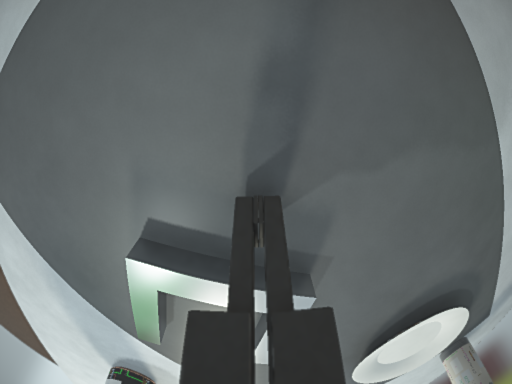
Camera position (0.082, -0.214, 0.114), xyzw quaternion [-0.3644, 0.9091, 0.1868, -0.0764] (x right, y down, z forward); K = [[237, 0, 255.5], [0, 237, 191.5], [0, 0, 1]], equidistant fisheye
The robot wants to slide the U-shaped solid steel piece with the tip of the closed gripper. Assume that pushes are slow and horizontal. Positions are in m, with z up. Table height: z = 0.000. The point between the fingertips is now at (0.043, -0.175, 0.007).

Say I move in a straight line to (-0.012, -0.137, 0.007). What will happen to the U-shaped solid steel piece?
It slides, and turns clockwise by about 20° (seen from above).
